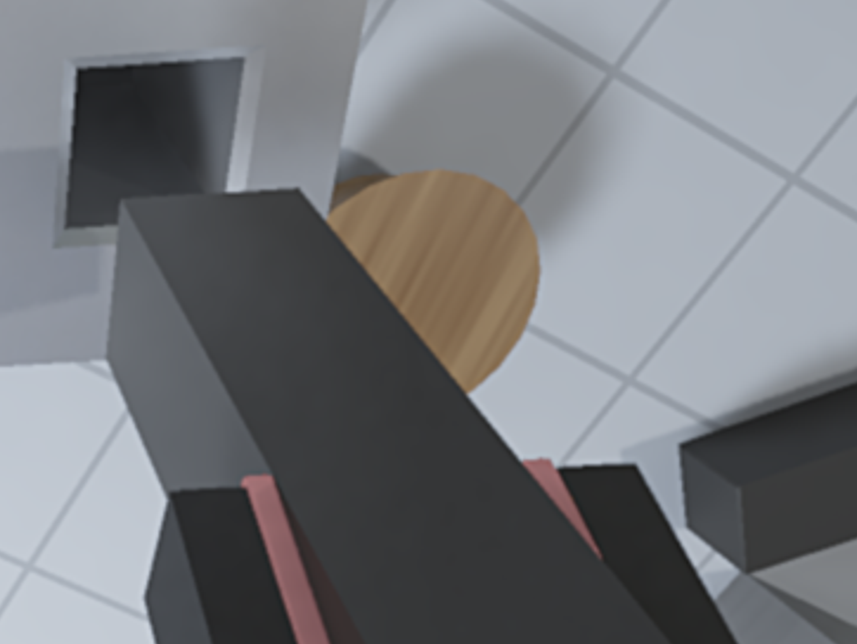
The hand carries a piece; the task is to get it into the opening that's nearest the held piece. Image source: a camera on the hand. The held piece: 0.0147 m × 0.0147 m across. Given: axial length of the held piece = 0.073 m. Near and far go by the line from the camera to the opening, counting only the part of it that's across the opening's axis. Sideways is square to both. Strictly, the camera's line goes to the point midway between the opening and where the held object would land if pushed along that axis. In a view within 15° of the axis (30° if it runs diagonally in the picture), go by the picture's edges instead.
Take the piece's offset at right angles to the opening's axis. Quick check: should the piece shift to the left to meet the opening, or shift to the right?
It should shift to the right.

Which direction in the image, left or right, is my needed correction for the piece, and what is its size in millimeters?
Right, 2.4 mm

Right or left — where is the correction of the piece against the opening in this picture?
Right

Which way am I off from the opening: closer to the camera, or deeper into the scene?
Deeper into the scene.

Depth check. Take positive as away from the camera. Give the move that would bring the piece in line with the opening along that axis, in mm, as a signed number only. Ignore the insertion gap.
-3.8
